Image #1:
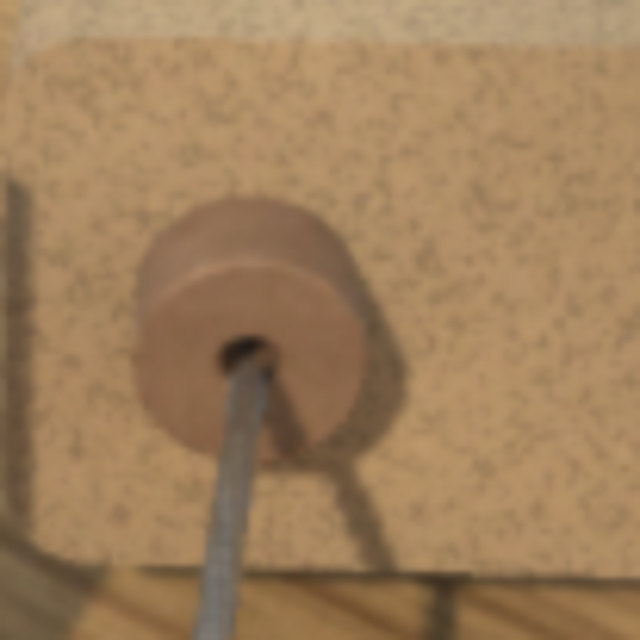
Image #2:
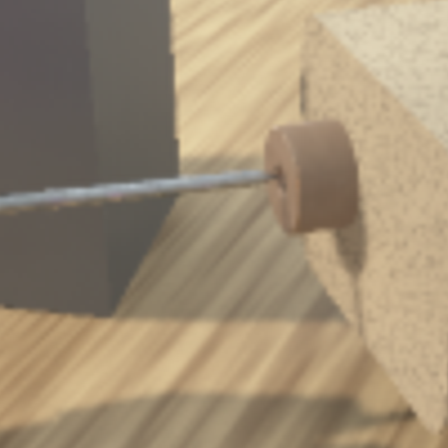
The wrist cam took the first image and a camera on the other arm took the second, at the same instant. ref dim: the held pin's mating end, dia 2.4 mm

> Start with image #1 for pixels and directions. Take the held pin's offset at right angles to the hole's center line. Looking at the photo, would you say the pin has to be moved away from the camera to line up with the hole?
Yes

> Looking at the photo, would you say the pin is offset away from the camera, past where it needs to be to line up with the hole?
No

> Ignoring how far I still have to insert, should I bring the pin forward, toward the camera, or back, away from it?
I should bring it back.

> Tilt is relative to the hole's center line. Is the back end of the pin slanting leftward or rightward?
It slants leftward.

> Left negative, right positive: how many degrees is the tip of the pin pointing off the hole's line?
5°
